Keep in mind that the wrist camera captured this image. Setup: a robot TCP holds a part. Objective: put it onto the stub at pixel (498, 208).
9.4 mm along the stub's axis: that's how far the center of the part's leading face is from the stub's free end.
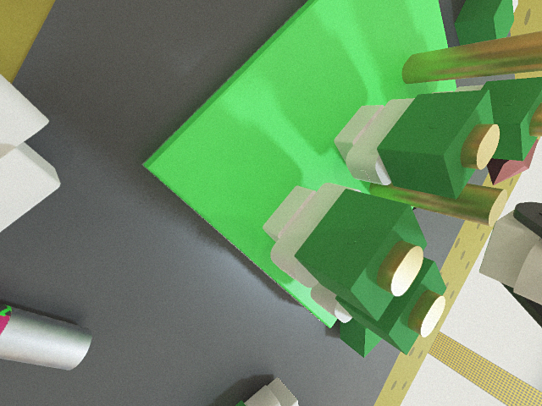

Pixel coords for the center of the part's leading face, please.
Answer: x=500, y=237
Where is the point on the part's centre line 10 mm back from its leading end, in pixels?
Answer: x=533, y=248
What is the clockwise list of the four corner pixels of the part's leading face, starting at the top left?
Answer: x=495, y=221, x=522, y=203, x=505, y=250, x=477, y=273
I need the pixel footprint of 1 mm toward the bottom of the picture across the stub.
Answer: 2.3
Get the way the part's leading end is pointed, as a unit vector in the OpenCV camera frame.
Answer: [-0.58, -0.31, 0.75]
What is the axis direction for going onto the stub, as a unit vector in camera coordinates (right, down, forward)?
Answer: [-0.56, -0.23, 0.79]
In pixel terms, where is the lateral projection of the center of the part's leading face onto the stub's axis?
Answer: x=524, y=213
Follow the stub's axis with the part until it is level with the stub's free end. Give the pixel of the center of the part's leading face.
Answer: x=473, y=230
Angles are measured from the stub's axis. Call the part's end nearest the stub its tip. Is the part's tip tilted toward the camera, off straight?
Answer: Yes.
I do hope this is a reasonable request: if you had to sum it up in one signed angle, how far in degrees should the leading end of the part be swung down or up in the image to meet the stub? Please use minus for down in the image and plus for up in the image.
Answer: -5°
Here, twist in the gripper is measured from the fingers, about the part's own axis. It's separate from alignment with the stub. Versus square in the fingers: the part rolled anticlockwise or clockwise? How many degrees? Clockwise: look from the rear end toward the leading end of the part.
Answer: 8° clockwise
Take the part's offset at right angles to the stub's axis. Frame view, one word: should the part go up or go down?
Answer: up
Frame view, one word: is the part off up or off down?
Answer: down
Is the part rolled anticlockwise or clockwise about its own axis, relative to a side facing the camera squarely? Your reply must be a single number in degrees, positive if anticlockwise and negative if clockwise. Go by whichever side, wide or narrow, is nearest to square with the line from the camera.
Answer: 23
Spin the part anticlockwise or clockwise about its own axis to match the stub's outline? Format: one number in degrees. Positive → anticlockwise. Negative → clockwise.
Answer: 37
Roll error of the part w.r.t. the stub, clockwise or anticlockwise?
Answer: Clockwise
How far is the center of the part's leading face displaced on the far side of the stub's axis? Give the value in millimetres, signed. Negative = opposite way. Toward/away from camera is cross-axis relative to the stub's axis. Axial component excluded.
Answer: -19.3
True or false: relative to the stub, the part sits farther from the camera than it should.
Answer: False
